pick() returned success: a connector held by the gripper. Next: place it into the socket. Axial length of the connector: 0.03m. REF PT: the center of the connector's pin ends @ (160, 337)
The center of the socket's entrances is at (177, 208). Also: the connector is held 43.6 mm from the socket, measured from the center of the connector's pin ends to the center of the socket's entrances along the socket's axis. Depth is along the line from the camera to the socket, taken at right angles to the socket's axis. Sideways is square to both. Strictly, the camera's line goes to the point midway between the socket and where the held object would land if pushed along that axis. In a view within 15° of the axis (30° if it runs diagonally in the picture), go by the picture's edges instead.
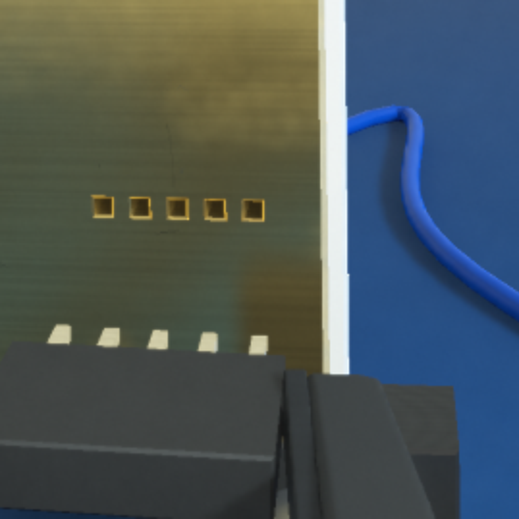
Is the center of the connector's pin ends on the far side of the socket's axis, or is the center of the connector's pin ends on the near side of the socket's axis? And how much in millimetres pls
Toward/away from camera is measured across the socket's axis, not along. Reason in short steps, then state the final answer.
Leading end at (160, 337), socket at (177, 208)
Gap along the axis ≈ 43.6 mm
Pushed straight in, it lands at (218, 206)
Its miss has a component of 21.1 px to the near side
Scale that way ≈ 7.16 px/mm
Offset = 21.1 / 7.16 = 2.9 mm
=> 2.9 mm to the near side
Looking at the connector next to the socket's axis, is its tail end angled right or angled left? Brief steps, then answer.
Leading end at (160, 337)
20 mm back along its center line: (131, 427)
If it were straight, that would be at (121, 427)
The difference has a component of 9.5 px right
At about 11.28 px/mm, that's 9.5 / 11.28 = 0.8 mm
Its tail end leans asin(0.8 / 20) = 2° that way, so its leading end points left
=> Right
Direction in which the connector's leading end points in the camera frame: [0.10, -0.13, 0.99]
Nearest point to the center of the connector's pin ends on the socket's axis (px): (107, 340)
